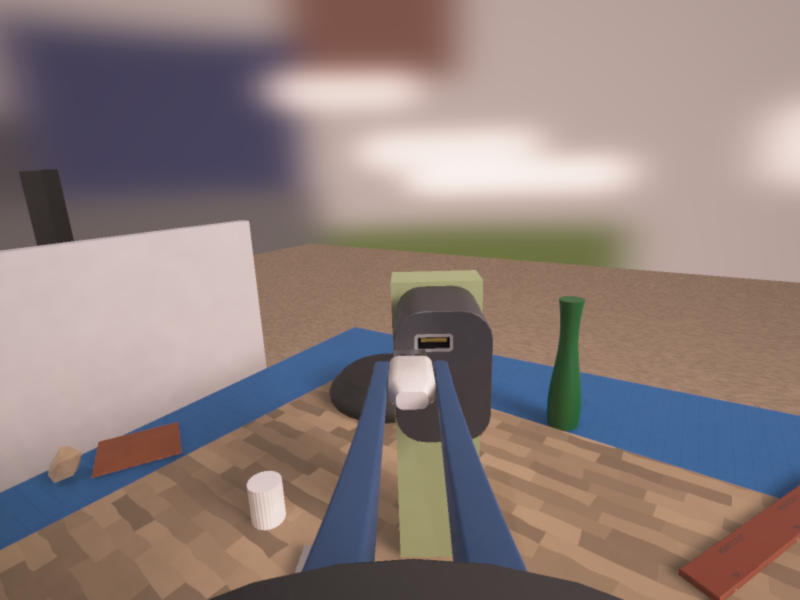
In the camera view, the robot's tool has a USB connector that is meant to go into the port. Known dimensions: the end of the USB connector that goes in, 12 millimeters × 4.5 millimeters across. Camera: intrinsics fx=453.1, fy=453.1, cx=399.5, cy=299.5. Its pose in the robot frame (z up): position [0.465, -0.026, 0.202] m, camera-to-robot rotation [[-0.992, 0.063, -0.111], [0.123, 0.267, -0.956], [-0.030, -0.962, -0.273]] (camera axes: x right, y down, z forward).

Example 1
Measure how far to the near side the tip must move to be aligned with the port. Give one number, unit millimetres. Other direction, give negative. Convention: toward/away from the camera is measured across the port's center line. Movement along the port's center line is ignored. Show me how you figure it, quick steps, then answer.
Tip at [409, 355], port at [433, 342]
Gap along the axis ≈ 0.3 mm
Pushed straight in, it lands at [409, 354]
Its miss has a component of 10.1 px to the far side
Scale that way ≈ 2.46 px/mm
Offset = 10.1 / 2.46 = 4.1 mm
Final answer: 4.1

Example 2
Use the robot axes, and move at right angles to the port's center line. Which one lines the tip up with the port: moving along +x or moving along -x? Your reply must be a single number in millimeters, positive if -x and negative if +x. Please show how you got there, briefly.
Move right ≈ 9.4 mm, along [-0.99, 0.14, 0.05]
Move to the far side ≈ -4.1 mm, along [-0.05, 0.01, -1.00]
x: 9.4 × -0.99 + -4.1 × -0.05 = -9.1 mm
Final answer: 9.1

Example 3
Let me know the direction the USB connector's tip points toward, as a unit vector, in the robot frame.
[-0.13, -0.99, -0.03]

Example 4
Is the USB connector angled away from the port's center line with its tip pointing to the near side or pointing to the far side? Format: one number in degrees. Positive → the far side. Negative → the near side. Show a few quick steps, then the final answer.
If it were straight, the USB connector would be seen about 23° from end-on
It's seen about 21° from end-on
Its tail end leans 23 - 21 = 2° to the near side, so its tip points to the far side
Final answer: 2

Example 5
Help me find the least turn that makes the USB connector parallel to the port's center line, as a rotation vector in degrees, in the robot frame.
[-2, 0, -1]

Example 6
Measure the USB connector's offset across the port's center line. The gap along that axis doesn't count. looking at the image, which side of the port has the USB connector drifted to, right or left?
left

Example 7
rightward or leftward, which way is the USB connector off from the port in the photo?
leftward
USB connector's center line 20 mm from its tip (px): [411, 376]
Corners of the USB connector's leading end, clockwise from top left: [394, 349], [425, 349], [425, 360], [394, 360]
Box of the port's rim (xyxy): [417, 336, 450, 349]
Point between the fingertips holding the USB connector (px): [411, 365]
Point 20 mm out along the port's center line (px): [437, 364]
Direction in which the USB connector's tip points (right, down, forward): [0.00, -0.25, 0.97]
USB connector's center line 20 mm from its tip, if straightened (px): [410, 378]
